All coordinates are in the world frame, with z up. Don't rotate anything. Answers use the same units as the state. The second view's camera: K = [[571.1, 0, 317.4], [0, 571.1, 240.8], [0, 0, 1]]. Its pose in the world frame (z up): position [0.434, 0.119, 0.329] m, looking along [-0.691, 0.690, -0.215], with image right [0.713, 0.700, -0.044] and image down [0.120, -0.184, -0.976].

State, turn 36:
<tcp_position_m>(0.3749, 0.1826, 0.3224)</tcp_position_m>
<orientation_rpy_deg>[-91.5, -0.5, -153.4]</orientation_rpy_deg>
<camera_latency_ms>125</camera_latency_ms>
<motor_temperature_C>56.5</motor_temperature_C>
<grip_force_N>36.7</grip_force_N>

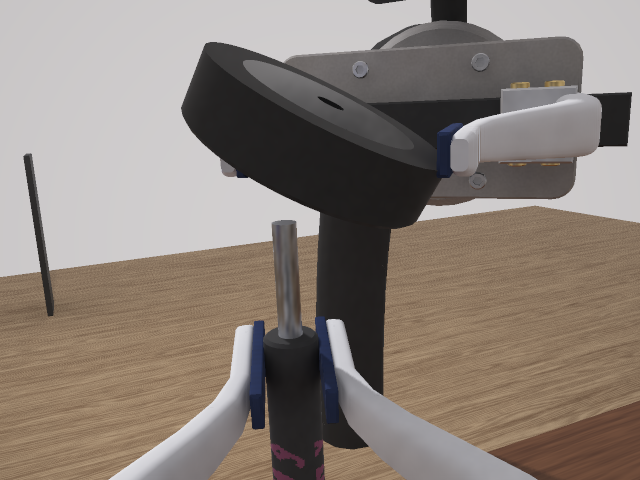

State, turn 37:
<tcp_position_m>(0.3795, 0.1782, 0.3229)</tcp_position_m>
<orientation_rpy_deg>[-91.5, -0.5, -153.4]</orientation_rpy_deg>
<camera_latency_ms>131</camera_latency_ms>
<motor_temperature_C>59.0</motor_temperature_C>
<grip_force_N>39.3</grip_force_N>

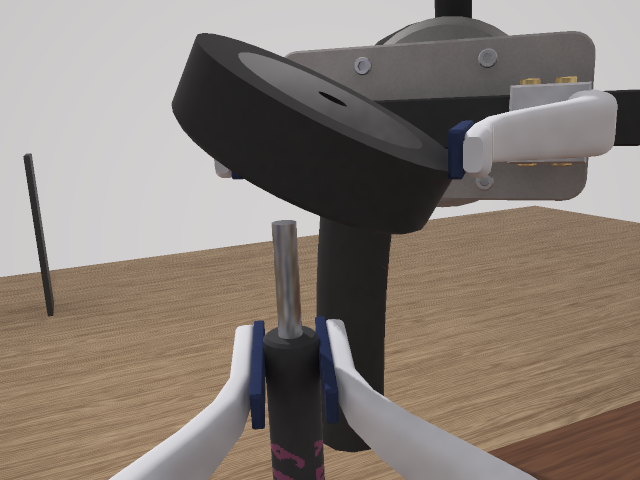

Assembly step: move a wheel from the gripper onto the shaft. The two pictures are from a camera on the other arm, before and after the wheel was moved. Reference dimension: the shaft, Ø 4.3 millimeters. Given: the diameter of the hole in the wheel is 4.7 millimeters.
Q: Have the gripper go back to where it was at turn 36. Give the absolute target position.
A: (0.3749, 0.1826, 0.3224)
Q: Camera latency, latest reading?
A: 131 ms
